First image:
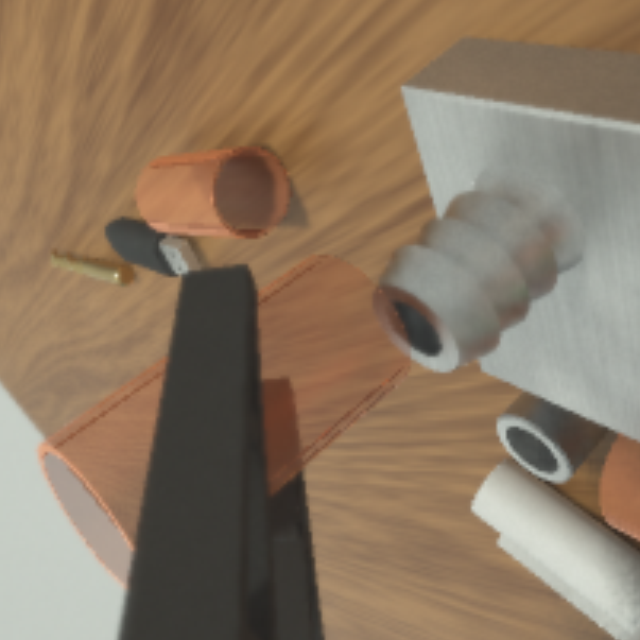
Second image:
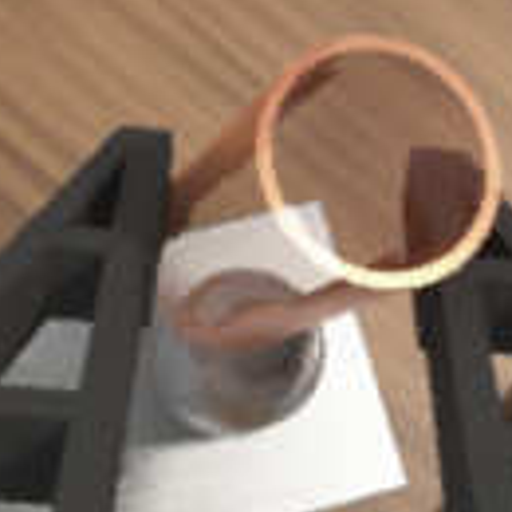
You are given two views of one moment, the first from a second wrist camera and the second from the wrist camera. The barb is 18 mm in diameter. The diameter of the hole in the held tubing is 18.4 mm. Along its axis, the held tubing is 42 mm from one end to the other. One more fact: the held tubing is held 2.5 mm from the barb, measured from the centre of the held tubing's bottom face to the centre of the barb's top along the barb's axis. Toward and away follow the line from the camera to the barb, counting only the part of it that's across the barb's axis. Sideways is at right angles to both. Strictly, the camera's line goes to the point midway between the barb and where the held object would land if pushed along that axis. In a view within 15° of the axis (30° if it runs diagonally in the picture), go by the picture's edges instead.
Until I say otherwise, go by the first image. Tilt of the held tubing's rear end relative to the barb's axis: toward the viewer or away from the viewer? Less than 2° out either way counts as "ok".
Toward
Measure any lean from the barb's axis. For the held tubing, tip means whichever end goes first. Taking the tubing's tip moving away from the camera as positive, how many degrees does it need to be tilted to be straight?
-8°
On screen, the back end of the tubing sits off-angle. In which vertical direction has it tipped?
Up
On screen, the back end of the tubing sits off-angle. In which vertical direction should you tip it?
Down
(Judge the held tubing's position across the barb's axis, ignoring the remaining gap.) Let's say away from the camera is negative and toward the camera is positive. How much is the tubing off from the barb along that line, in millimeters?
-6.6 mm
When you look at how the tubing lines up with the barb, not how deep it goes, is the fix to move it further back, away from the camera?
No
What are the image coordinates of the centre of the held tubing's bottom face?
(351, 320)
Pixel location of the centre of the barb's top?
(413, 328)
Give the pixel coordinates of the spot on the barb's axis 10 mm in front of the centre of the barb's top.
(361, 379)
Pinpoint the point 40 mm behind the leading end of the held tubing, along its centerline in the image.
(108, 509)
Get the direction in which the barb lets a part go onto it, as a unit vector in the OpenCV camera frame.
[0.71, -0.58, 0.40]
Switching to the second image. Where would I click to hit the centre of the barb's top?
(255, 339)
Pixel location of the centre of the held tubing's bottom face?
(231, 256)
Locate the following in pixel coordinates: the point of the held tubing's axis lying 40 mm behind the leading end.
(370, 165)
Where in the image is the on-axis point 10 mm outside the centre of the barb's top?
(269, 326)
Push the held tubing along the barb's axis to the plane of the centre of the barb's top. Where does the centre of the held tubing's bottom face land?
(227, 260)
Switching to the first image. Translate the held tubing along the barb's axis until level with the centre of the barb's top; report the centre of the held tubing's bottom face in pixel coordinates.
(364, 309)
